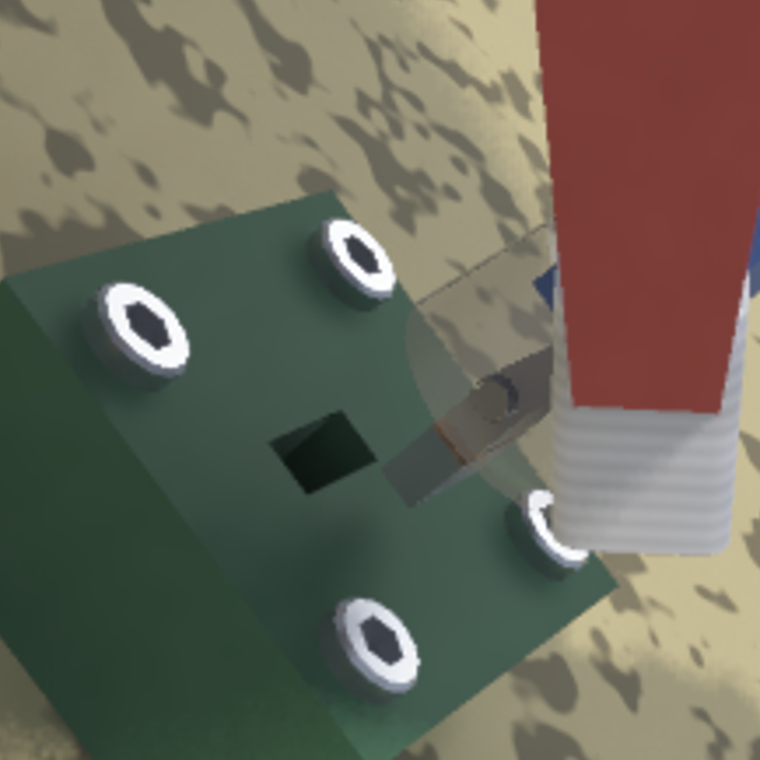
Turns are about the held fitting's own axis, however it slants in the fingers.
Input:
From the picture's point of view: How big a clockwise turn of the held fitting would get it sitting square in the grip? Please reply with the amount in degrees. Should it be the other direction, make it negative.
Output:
-29.5

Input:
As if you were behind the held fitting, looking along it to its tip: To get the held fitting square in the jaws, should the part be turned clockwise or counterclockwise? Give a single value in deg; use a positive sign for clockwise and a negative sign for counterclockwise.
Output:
-29.5

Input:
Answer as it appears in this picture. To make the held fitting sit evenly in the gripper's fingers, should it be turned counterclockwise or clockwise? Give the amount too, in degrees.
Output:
Counterclockwise, 29.5°
